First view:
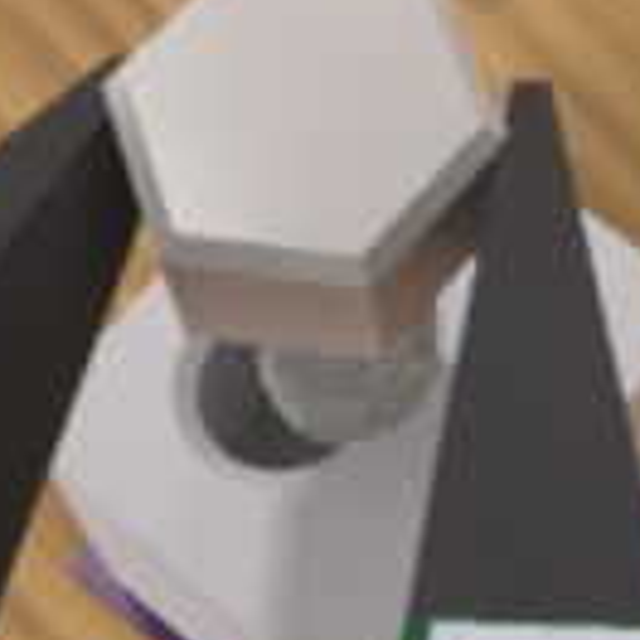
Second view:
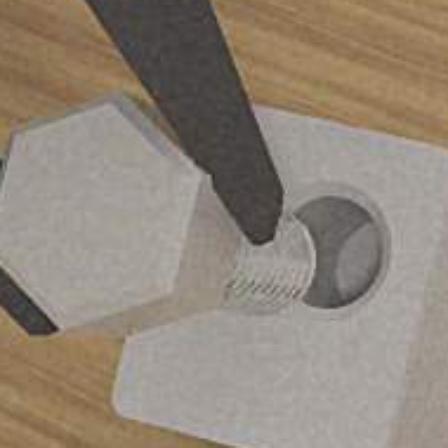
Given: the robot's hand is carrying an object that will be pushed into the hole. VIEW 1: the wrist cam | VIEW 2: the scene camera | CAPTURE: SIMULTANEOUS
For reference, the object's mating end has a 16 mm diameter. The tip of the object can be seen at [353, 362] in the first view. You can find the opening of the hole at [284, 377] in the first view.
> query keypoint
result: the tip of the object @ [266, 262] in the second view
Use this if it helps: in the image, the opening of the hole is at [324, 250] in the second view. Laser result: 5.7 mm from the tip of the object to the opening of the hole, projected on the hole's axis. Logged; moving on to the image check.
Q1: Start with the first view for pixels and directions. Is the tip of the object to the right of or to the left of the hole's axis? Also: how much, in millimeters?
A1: Right, 6.4 mm
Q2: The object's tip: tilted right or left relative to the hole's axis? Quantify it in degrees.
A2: 0°
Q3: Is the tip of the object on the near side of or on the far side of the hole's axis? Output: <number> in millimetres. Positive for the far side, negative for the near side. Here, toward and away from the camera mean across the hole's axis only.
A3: -2.6
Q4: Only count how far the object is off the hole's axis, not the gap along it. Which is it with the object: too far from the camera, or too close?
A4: Too close to the camera, 2.6 mm.
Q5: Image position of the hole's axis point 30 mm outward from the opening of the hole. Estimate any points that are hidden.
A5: [249, 254]
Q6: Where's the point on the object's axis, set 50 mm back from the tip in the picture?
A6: [308, 123]
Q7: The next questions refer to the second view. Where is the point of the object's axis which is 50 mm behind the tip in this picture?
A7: [99, 212]
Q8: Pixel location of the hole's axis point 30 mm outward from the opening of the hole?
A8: [239, 222]
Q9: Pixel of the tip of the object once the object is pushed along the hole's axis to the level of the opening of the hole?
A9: [281, 267]
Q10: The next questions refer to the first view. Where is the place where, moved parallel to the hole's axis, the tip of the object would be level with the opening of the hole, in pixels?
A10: [357, 383]
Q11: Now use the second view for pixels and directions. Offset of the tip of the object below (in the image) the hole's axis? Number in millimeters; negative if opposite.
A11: +4.1
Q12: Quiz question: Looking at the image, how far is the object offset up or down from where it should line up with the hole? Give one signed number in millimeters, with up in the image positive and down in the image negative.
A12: -4.1 mm
